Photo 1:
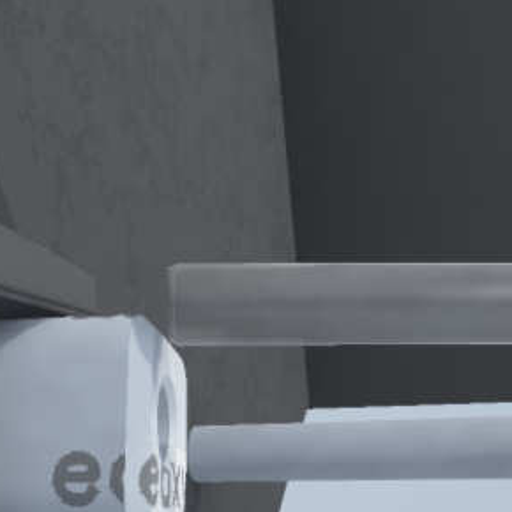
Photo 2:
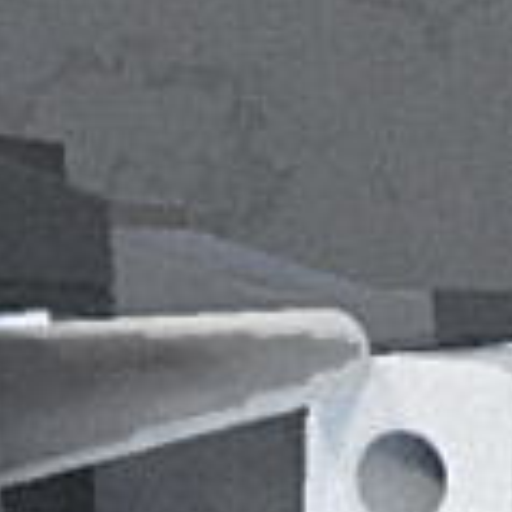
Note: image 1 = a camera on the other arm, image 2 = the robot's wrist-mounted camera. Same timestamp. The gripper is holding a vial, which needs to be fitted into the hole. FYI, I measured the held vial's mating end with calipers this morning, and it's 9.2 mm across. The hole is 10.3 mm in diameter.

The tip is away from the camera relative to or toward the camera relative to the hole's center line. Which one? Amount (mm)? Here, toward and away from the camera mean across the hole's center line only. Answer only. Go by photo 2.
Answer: 4.1 mm away

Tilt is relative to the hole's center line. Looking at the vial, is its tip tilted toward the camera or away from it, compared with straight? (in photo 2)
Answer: away

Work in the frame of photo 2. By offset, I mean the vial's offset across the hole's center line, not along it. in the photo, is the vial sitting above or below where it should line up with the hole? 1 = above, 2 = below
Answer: 1

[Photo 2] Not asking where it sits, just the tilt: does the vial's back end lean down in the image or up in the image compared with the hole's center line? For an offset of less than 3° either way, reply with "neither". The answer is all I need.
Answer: neither

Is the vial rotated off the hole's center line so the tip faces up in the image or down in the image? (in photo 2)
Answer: up
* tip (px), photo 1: [169, 304]
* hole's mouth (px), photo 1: [168, 424]
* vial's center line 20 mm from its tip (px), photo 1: [344, 304]
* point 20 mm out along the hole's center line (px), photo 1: [333, 421]
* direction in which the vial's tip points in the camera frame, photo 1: [-1.00, 0.00, -0.01]
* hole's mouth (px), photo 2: [398, 480]
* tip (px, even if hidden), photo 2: [328, 353]
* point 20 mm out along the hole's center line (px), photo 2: [322, 506]
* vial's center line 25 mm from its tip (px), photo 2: [251, 365]
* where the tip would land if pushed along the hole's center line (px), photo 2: [333, 353]
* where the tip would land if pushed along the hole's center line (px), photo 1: [156, 305]

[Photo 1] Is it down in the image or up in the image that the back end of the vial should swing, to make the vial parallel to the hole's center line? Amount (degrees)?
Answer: 1.4° up
